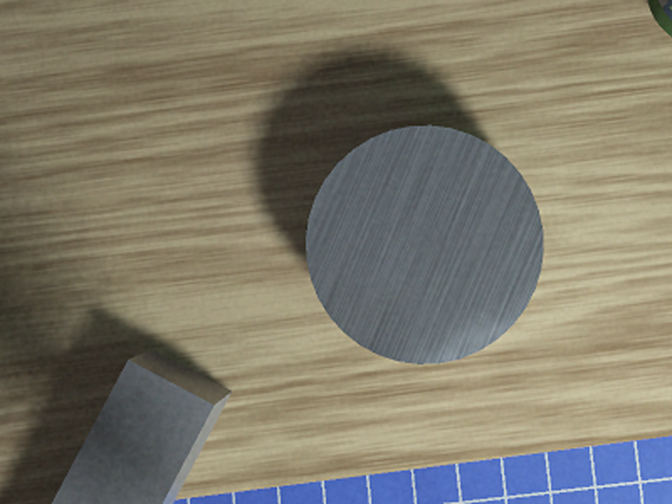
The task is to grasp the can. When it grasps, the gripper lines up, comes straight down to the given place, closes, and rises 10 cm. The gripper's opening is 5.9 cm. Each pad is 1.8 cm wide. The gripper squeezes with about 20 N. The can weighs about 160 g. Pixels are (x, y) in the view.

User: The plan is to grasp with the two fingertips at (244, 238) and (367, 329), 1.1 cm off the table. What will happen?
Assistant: A finger hits the can on the way in.
